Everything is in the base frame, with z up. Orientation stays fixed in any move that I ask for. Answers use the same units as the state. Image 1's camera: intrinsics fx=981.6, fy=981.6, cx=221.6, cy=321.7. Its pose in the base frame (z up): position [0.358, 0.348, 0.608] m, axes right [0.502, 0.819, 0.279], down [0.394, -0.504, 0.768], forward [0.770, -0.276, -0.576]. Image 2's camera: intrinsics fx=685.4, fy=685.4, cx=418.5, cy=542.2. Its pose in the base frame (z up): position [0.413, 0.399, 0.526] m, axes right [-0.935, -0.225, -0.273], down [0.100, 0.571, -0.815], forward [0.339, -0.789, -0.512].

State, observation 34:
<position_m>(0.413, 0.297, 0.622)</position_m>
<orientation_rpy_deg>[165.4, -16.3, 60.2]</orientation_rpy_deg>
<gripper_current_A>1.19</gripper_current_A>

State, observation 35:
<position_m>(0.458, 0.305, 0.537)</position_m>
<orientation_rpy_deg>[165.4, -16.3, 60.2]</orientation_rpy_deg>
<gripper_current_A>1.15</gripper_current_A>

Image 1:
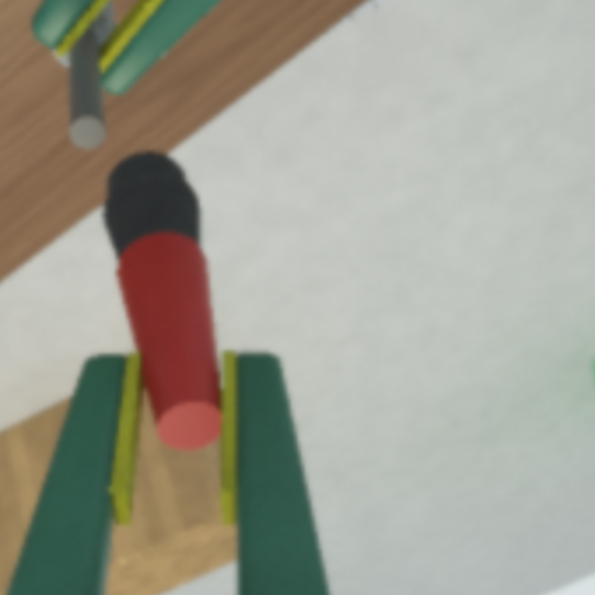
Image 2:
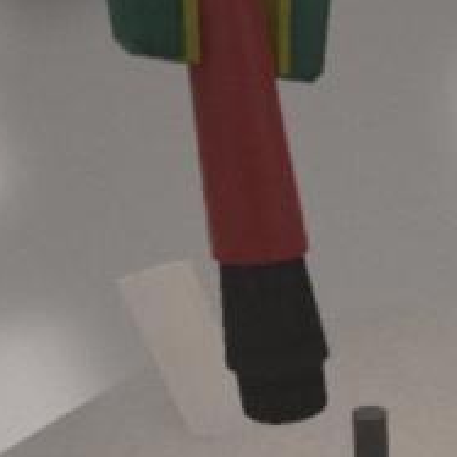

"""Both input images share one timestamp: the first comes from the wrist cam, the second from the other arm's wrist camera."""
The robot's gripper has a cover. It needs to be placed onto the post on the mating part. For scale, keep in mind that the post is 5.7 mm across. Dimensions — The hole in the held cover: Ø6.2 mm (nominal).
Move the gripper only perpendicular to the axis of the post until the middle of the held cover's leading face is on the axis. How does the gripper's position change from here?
(-0.013, -0.002, -0.004)
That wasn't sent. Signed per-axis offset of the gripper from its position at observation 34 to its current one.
(0.045, 0.008, -0.085)
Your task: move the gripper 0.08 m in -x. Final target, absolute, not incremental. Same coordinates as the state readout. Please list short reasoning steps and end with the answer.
Now at (0.458, 0.305, 0.537)
Move by (-0.080, 0.000, 0.000)
x: 0.458 - 0.080 = 0.378
y: 0.305 + 0.000 = 0.305
z: 0.537 + 0.000 = 0.537
So: (0.378, 0.305, 0.537)
